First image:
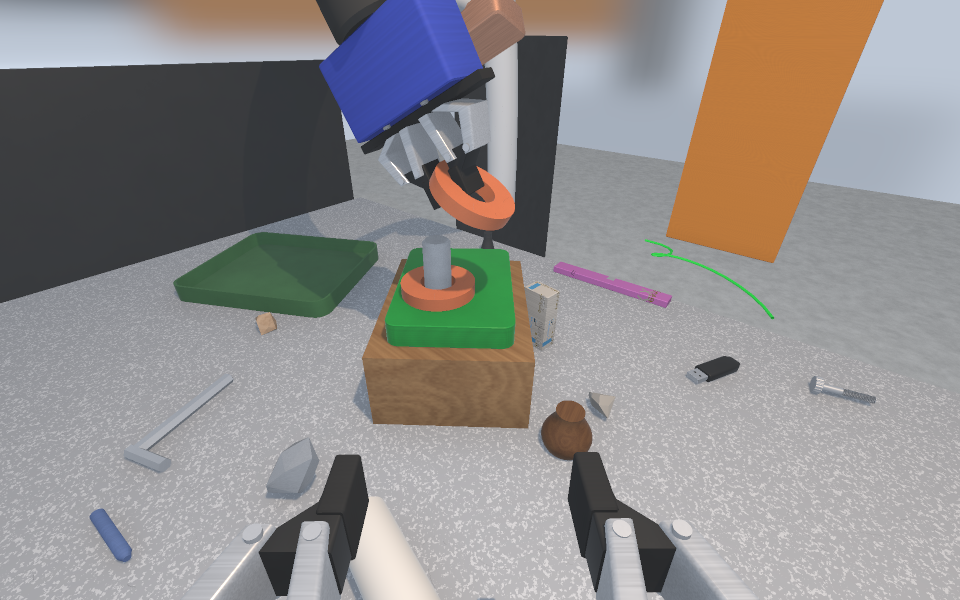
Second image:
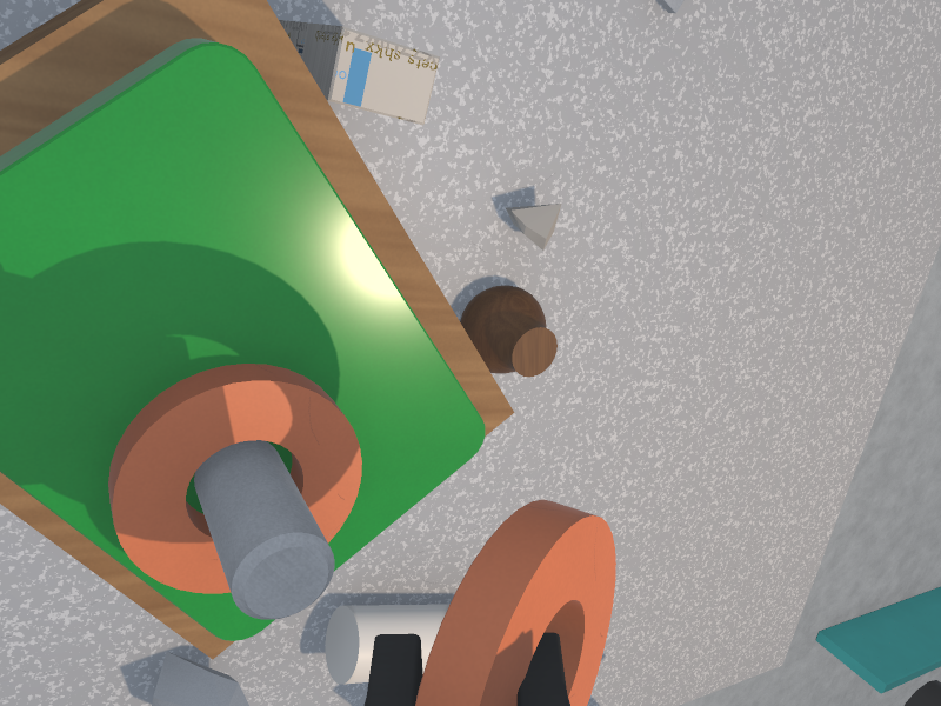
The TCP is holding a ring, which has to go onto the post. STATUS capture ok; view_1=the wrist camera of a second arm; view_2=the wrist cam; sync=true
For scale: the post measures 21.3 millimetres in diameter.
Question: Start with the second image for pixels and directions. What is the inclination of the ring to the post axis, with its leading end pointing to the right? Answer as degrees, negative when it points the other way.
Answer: -29
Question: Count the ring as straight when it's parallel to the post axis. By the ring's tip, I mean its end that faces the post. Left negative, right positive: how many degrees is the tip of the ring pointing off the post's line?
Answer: -29°
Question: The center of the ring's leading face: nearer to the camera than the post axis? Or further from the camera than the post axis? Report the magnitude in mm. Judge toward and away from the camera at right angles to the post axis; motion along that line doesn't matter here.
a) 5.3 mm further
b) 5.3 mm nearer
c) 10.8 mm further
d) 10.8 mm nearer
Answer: c
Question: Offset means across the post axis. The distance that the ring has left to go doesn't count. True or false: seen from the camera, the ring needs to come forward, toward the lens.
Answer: True
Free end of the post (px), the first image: [436, 239]
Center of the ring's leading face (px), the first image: [469, 200]
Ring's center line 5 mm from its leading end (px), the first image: [472, 194]
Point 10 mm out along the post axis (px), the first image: [435, 226]
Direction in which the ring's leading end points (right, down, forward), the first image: [-0.45, 0.62, 0.64]
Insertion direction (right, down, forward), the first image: [0.00, 0.86, 0.52]
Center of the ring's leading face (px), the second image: [502, 655]
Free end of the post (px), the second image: [287, 582]
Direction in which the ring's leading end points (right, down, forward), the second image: [-0.85, -0.19, 0.49]
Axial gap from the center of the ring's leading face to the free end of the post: 35.5 mm
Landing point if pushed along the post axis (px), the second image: [420, 542]
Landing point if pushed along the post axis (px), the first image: [469, 248]
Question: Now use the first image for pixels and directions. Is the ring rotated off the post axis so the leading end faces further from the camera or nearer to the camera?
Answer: Further
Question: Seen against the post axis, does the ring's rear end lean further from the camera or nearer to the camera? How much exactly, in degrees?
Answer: 16° nearer
